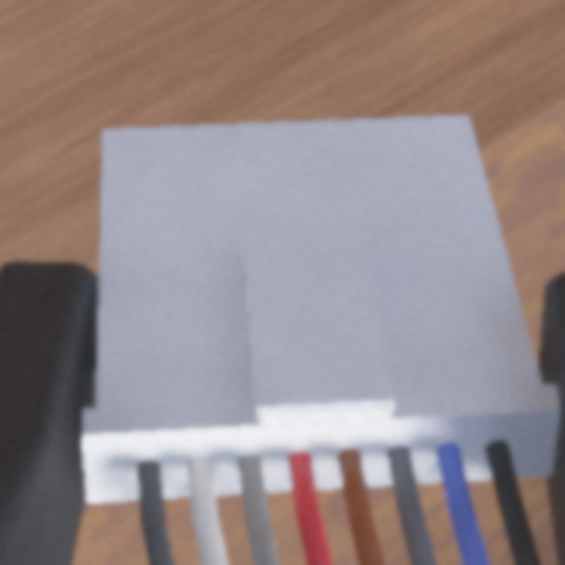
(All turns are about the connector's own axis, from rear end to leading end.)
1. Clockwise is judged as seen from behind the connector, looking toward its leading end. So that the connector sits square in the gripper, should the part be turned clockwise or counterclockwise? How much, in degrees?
counterclockwise, 2°
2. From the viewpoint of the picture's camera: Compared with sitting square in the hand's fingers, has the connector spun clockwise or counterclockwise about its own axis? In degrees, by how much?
clockwise, 2°
